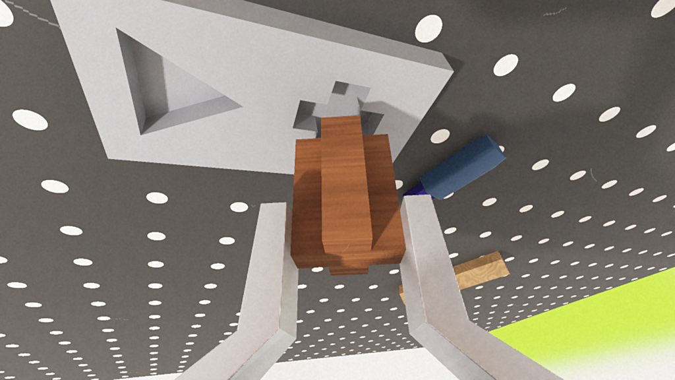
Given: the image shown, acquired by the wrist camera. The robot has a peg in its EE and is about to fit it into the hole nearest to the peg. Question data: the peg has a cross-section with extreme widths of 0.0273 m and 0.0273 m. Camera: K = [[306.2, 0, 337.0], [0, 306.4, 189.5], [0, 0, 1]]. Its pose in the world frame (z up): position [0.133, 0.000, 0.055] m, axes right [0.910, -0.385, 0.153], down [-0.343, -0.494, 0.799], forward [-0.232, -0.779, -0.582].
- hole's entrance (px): (338, 121)
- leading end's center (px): (342, 148)
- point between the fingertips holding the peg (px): (346, 217)
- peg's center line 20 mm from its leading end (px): (345, 204)
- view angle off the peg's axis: 51°
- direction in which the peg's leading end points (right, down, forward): [-0.03, -0.85, 0.52]
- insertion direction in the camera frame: [-0.15, -0.80, 0.58]
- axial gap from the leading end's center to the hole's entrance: 9 mm
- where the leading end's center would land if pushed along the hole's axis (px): (337, 128)
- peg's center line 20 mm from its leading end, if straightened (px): (354, 201)
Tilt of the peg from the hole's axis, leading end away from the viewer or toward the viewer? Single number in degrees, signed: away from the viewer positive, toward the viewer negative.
-4
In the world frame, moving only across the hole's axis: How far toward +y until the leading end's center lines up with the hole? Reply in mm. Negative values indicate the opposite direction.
3
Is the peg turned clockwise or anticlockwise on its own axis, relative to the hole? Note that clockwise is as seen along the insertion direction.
anticlockwise
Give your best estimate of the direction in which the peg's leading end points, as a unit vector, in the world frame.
[0.14, 0.03, -0.99]
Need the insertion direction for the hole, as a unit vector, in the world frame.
[0.00, 0.00, -1.00]
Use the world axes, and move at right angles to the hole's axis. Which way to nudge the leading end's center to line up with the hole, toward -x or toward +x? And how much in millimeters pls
1 mm +x
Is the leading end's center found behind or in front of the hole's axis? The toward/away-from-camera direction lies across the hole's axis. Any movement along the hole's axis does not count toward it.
behind
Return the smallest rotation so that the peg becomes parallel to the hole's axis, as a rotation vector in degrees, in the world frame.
[-2, 8, 0]
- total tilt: 8°
